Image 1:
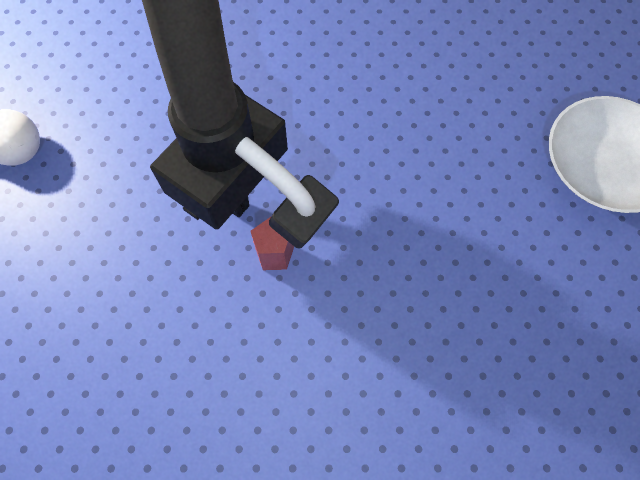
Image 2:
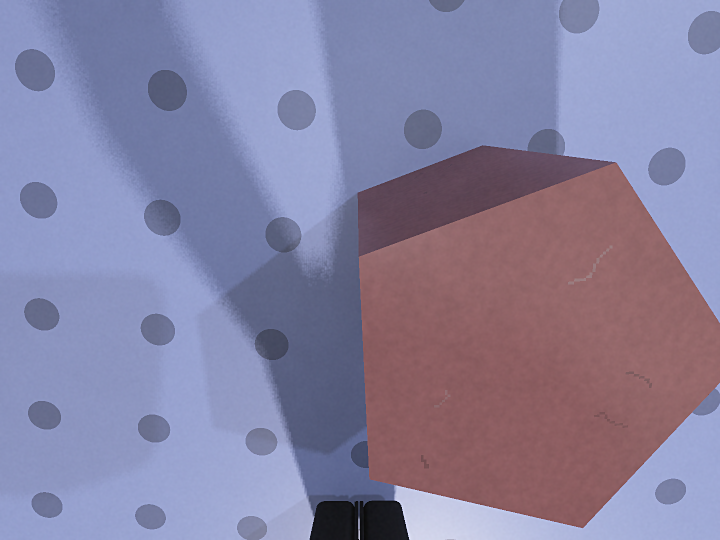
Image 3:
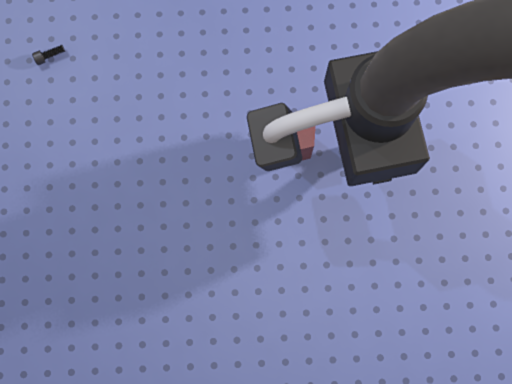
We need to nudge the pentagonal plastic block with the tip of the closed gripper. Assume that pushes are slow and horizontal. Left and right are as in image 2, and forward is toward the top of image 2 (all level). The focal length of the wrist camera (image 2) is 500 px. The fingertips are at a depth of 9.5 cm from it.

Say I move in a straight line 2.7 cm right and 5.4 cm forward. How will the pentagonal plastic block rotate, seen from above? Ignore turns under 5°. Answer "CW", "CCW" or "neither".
CCW

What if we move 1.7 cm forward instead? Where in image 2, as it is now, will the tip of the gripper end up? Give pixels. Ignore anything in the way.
(359, 458)
